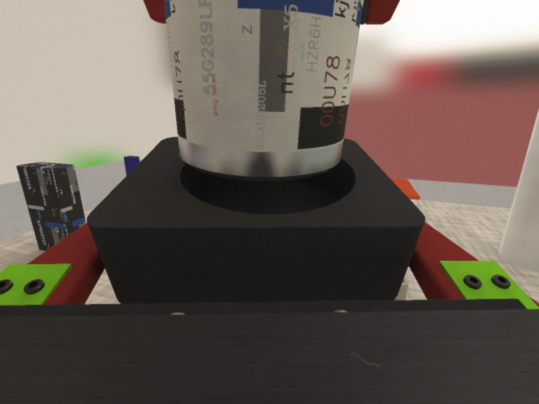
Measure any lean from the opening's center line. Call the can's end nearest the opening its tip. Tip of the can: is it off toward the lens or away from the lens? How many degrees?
Toward the lens, 6°
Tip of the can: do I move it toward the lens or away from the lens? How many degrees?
Away from the lens, 6°
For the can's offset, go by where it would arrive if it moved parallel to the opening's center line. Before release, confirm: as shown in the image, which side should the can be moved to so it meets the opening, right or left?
Right
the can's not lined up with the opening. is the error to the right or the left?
to the left
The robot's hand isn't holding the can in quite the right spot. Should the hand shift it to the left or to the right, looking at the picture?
It should shift it to the right.
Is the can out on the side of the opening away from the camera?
Yes
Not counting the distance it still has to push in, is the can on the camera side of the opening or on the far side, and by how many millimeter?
On the far side, 2.2 mm.
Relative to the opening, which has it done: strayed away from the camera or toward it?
away
